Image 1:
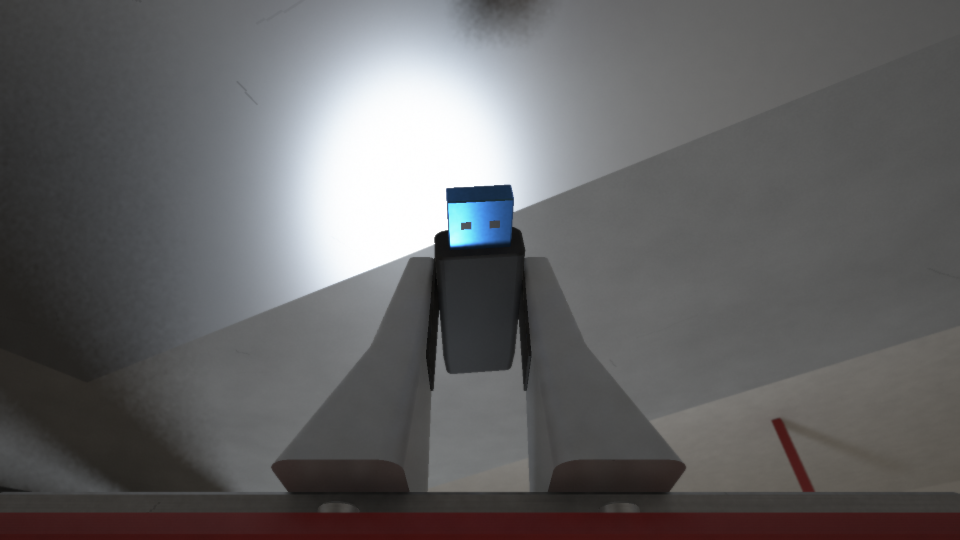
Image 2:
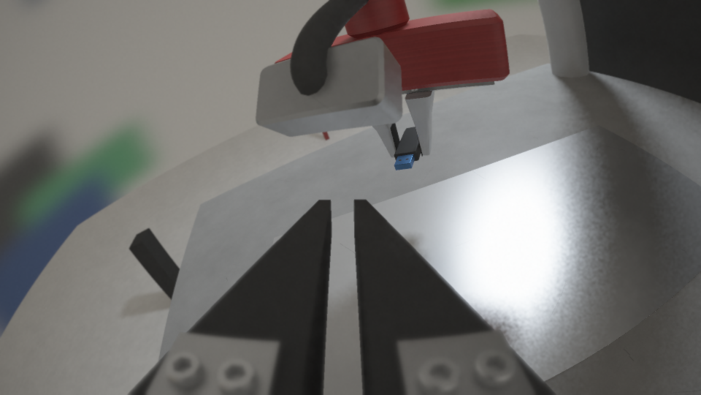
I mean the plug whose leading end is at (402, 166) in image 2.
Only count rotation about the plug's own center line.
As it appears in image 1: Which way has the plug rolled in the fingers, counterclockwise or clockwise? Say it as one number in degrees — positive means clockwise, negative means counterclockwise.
-5
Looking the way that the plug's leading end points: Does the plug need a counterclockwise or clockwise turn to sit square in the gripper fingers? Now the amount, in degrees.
5° counterclockwise
